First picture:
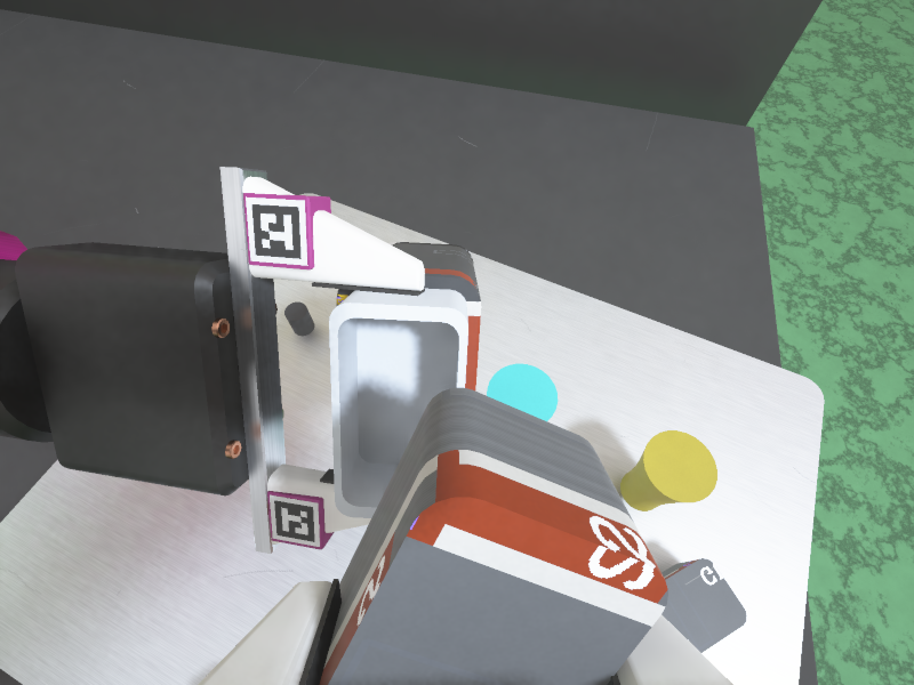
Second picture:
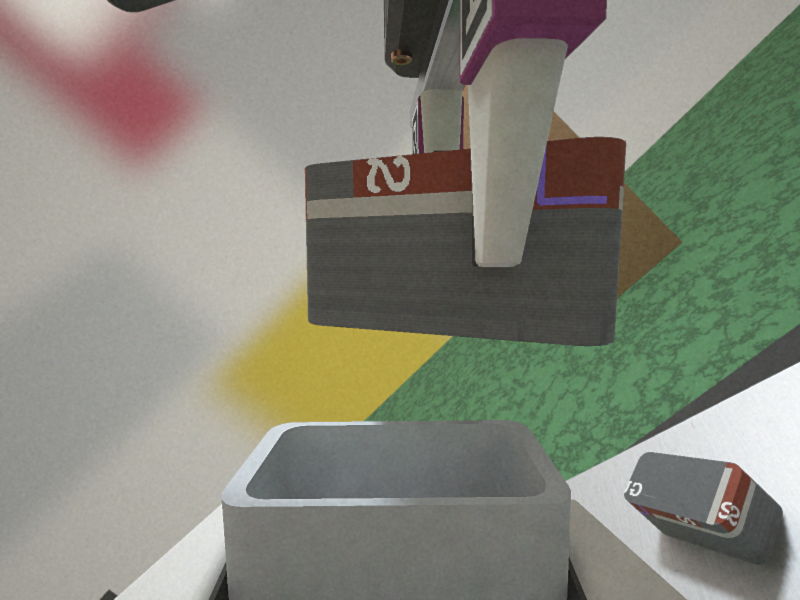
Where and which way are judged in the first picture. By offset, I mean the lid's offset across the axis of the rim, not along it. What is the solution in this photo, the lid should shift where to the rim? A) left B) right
A
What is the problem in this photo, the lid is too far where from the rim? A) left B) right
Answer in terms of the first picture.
B
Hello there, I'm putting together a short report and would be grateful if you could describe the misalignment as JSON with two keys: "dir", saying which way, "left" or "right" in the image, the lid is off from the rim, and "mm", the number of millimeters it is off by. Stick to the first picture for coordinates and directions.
{"dir": "right", "mm": 16.1}
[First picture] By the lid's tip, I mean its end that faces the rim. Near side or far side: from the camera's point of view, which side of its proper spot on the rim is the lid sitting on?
Far side
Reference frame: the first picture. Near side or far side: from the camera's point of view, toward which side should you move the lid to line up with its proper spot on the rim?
Near side
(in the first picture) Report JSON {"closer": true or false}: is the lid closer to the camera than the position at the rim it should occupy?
{"closer": false}
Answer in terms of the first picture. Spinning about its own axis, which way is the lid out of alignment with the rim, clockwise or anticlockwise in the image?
It's out clockwise.
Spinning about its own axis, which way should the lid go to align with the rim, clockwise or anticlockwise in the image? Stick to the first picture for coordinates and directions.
It should go anticlockwise.
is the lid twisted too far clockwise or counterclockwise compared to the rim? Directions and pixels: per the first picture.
clockwise
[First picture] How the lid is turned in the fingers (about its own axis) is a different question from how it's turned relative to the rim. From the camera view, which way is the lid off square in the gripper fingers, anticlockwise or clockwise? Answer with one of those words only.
clockwise
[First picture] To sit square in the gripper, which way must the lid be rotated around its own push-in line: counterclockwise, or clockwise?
It must be rotated counterclockwise, by 27.0 degrees.
